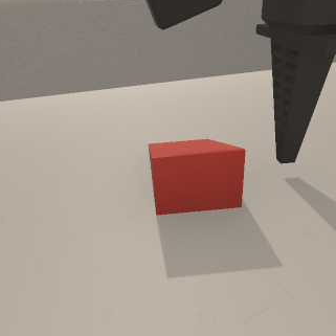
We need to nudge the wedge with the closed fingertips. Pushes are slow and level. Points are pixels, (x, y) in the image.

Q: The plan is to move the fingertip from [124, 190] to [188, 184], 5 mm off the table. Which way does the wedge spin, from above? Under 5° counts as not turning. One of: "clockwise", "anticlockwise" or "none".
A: anticlockwise
